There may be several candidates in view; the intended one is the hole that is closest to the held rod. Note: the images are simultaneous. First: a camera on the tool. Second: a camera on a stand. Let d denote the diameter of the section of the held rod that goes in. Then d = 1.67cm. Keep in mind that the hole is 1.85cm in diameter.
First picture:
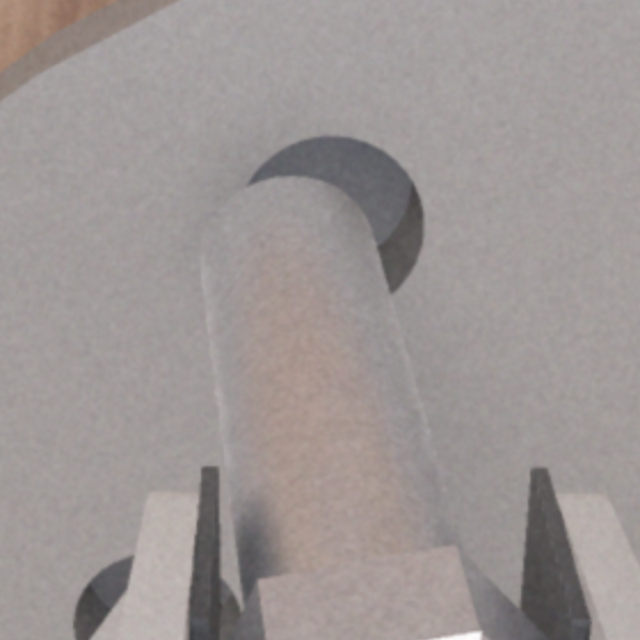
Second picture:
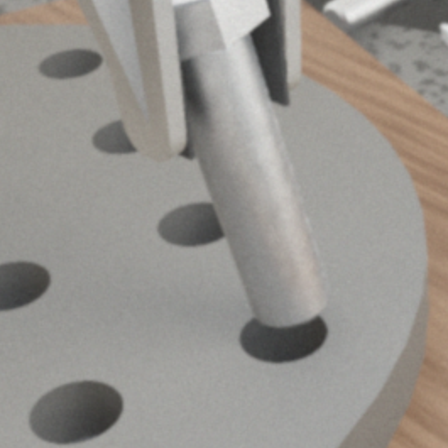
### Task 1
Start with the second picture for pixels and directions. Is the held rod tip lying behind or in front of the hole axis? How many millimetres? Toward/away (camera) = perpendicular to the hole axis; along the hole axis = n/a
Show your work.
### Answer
The second picture: leading end at (294, 309), hole at (283, 334)
The first picture: leading end at (285, 246), hole at (330, 229)
Let g be the gap along the axis, d the offset away from the second picture's camera, and s the offset to the right in the second picture
s ≈ 2.9 mm
In the second picture it looks 4.8 mm out along the axis: 0.78 g + 0.62 d = 4.8
In the first picture it looks -4.5 mm across the axis (right is positive): -0.78 d - 0.63 s = -4.5
Solving: g = 3.4 mm, d = 3.4 mm
Answer: 3.4 mm behind

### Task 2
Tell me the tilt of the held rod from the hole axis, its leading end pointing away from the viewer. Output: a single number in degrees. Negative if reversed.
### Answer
-4
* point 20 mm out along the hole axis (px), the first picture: (340, 302)
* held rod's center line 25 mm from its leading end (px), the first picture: (314, 388)
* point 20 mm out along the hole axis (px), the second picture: (273, 256)
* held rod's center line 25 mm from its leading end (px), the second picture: (260, 208)
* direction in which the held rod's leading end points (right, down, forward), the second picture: [0.22, 0.77, 0.60]
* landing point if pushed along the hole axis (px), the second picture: (296, 322)
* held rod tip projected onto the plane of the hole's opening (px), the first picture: (284, 234)

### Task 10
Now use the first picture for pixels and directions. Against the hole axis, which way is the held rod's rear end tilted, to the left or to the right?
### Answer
right

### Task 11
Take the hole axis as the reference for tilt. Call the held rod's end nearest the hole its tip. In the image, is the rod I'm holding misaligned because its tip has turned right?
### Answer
No

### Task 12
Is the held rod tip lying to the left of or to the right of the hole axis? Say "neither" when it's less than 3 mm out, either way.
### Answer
left

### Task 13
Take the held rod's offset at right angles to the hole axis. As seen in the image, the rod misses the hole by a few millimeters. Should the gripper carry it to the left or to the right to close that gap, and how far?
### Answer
To the right, 4.5 mm

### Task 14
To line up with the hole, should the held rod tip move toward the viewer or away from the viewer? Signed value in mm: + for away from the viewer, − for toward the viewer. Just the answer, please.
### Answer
0.0
